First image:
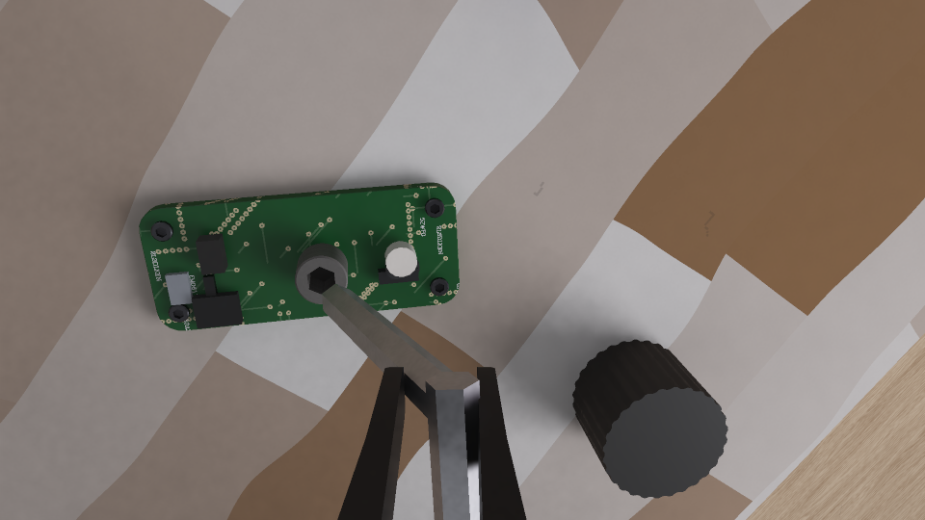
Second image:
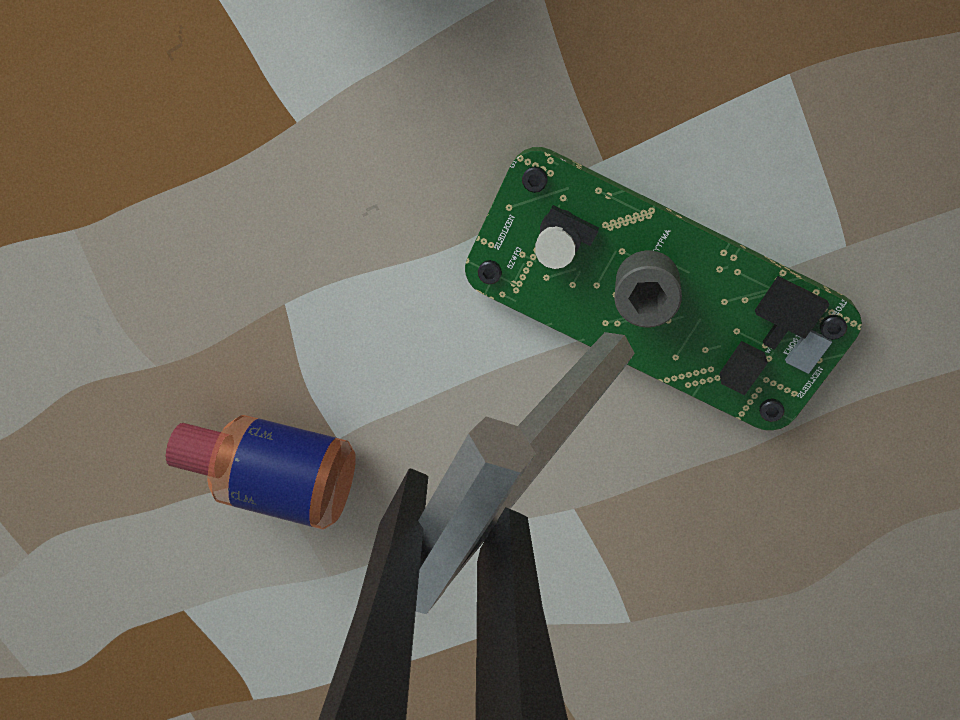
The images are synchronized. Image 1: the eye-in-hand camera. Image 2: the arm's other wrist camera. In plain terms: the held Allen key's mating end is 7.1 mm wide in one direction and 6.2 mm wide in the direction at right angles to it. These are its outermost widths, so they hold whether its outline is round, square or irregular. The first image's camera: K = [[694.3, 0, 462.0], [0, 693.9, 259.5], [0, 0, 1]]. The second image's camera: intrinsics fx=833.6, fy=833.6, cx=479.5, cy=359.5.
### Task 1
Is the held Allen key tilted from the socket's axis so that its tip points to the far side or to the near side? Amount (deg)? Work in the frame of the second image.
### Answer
0°

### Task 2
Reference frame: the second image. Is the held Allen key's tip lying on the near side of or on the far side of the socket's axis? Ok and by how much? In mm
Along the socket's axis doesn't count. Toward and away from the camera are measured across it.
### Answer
1 mm to the far side

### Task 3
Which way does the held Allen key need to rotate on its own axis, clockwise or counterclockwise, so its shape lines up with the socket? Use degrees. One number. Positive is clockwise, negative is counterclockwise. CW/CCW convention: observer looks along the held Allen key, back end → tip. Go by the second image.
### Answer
-2

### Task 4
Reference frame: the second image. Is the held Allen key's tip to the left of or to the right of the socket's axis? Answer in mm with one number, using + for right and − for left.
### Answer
-6

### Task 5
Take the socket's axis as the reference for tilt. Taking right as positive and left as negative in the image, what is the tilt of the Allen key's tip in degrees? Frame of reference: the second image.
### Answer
18°

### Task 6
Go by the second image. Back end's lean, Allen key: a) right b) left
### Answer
b
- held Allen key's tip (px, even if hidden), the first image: (336, 299)
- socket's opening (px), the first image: (321, 280)
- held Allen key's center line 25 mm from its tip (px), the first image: (370, 330)
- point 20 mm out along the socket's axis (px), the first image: (317, 316)
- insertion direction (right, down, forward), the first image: [-0.15, -0.35, 0.93]
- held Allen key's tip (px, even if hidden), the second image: (615, 349)
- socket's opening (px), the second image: (647, 297)
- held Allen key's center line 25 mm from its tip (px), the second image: (557, 416)
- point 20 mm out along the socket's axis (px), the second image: (648, 341)
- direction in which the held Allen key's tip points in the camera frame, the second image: [0.47, -0.41, 0.78]
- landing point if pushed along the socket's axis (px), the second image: (618, 303)
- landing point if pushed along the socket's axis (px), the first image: (337, 265)

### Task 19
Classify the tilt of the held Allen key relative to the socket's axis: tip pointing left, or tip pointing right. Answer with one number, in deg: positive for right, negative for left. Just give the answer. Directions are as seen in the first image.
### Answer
-14

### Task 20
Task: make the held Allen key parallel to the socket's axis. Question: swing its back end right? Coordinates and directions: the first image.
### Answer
no
